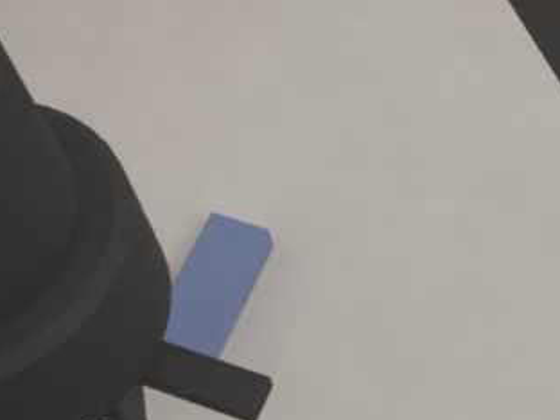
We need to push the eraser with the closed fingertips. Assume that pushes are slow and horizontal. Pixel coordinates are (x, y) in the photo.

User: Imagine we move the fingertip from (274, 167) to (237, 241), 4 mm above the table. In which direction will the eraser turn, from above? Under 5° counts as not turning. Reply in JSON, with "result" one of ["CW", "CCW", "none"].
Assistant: {"result": "none"}

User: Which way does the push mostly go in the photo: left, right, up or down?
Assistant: down
